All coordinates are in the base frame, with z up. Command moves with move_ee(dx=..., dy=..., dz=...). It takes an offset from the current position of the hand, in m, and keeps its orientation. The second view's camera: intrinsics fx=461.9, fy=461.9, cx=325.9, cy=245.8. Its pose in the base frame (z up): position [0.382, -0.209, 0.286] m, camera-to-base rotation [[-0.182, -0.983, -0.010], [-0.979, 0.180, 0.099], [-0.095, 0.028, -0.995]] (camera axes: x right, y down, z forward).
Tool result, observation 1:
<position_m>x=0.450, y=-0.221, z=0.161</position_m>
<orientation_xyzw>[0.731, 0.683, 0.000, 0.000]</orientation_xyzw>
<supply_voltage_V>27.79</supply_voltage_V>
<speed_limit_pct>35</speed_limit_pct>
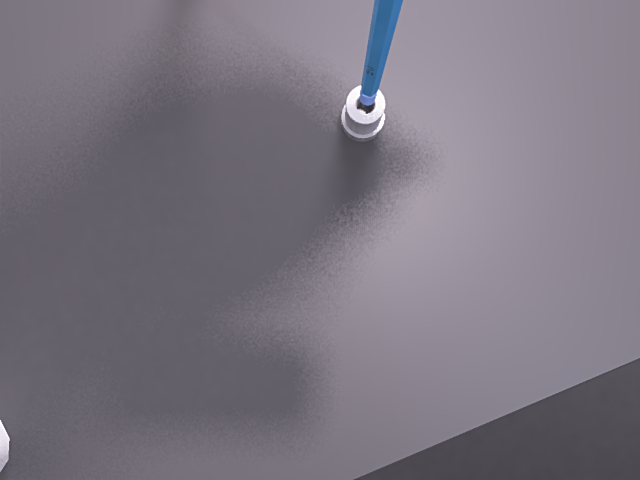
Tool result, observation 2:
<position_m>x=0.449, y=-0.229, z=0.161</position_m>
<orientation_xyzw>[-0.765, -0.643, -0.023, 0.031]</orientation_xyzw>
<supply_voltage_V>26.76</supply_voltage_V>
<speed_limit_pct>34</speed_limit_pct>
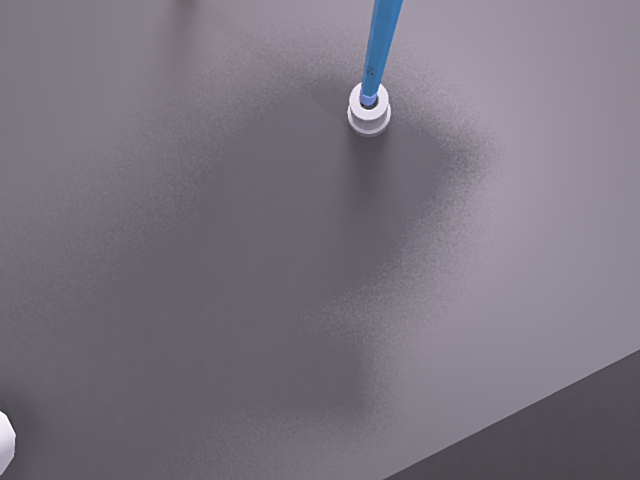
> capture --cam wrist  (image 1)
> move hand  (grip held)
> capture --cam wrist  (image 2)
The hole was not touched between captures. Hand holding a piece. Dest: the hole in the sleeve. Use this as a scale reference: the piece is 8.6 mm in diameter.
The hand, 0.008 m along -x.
move_ee(dx=-0.008, dy=0.000, dz=0.000)
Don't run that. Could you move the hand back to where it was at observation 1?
move_ee(dx=0.001, dy=0.008, dz=0.000)
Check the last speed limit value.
34%
